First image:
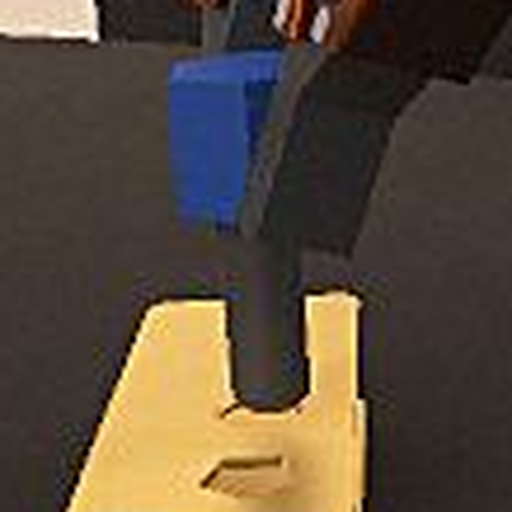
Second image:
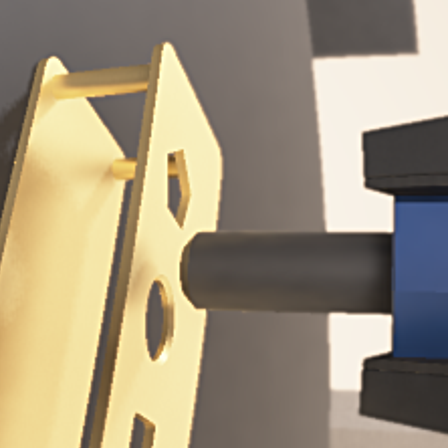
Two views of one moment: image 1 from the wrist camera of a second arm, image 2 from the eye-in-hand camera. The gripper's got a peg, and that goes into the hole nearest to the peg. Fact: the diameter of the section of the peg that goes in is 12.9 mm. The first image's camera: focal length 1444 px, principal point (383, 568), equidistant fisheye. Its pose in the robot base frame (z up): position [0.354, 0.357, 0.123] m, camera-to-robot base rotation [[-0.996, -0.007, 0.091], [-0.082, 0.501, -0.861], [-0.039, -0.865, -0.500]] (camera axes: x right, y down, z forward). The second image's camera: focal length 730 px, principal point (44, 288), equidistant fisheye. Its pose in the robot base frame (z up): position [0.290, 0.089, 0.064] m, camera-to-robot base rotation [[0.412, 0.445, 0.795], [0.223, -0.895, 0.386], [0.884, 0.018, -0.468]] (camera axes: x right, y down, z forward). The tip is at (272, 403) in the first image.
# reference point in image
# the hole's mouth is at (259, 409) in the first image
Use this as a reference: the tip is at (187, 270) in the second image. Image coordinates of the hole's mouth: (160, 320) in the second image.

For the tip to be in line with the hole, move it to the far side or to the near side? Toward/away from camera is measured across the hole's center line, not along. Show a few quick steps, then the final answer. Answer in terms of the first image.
The first image: tip at (272, 403), hole at (259, 409)
The second image: tip at (187, 270), hole at (160, 320)
Let g be the gap along the axis, d the offset away from the first image's camera, and s the offset to the right in the first image
s ≈ 2.2 mm
In the first image it looks 0.9 mm out along the axis: 0.92 g + 0.4 d = 0.9
In the second image it looks -8.4 mm across the axis (down is positive): 0.98 d - 0.22 s = -8.4
Solving: g = 4.5 mm, d = -8.1 mm
So: far side
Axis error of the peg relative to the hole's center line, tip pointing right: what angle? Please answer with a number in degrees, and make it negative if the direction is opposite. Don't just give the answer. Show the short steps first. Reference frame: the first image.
Tip at (272, 403)
50 mm back along its center line: (249, 102)
If it were straight, that would be at (249, 102)
The difference has a component of 0.2 px left
At about 6.62 px/mm, that's 0.2 / 6.62 = 0.0 mm
Its back end leans asin(0.0 / 50) = 0° that way
So: 0
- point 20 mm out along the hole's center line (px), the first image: (250, 299)
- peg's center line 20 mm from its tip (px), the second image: (306, 272)
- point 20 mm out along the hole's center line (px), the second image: (278, 324)
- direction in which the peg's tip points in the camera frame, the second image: [-0.88, -0.02, 0.47]
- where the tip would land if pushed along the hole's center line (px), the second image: (161, 270)
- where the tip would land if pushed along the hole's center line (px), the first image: (274, 428)
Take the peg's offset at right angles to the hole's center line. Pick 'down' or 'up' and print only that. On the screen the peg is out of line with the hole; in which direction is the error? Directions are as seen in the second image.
up
